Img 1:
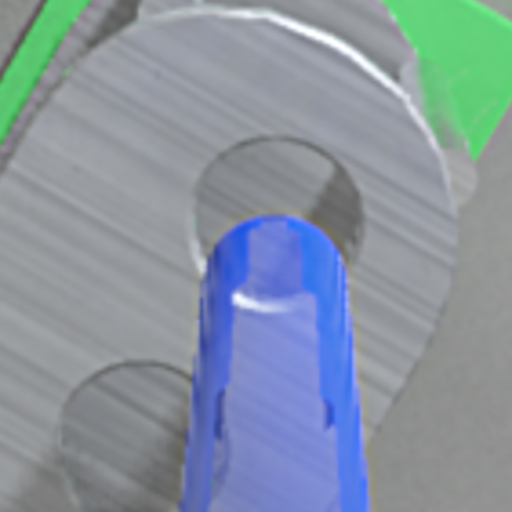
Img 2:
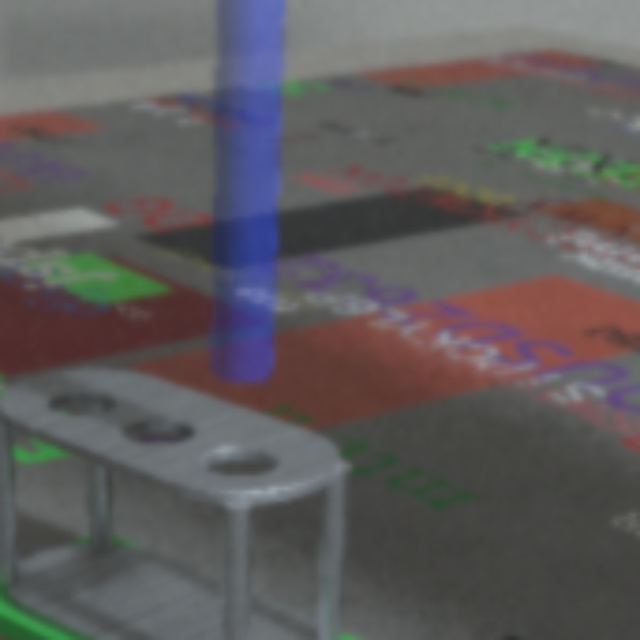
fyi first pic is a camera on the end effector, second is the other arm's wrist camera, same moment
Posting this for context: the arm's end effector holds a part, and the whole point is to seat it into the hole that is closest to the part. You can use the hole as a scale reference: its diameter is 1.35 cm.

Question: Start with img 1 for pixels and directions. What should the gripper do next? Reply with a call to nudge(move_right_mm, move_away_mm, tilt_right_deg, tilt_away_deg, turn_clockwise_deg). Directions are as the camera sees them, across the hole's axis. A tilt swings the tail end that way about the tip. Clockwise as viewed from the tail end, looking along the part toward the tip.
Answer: nudge(0.0, 0.0, 0, 0, 0)
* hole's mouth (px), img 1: [275, 224]
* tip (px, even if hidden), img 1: [274, 283]
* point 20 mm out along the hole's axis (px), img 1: [274, 296]
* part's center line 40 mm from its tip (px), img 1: [274, 478]
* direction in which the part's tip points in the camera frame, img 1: [0.04, -0.04, 1.00]
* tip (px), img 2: [241, 373]
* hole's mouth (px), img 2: [239, 460]
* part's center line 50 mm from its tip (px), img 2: [248, 79]
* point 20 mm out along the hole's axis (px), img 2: [242, 354]
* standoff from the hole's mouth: 16 mm
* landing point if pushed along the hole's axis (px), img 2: [239, 460]
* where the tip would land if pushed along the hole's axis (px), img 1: [274, 224]

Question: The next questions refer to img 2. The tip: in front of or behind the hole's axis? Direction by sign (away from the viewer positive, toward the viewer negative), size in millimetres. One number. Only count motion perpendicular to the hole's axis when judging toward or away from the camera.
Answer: 0
